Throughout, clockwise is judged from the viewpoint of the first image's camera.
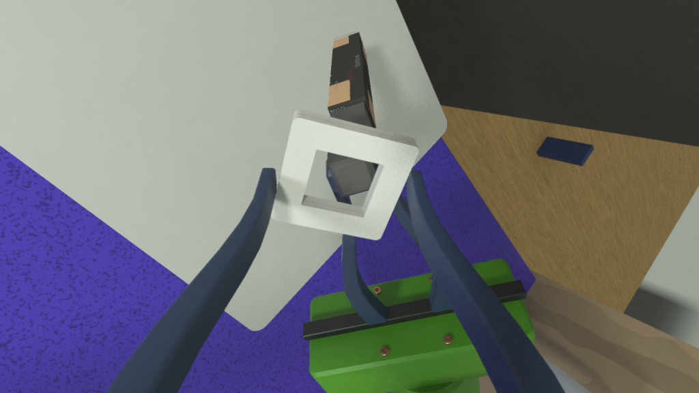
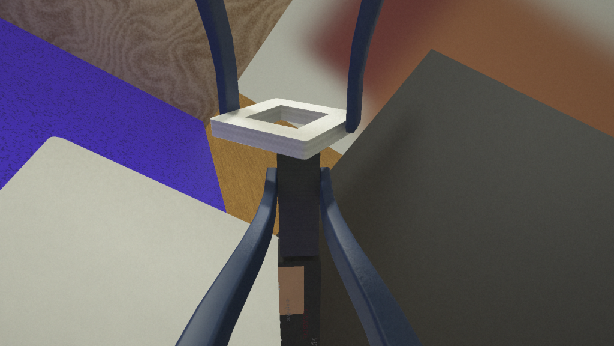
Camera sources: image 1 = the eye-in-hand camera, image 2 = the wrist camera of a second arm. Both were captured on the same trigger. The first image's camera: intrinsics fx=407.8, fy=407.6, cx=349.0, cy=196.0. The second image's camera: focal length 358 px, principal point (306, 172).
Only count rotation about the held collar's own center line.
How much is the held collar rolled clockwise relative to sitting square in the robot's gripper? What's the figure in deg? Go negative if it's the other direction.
15

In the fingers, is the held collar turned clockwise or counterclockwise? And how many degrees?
Clockwise, 15 degrees
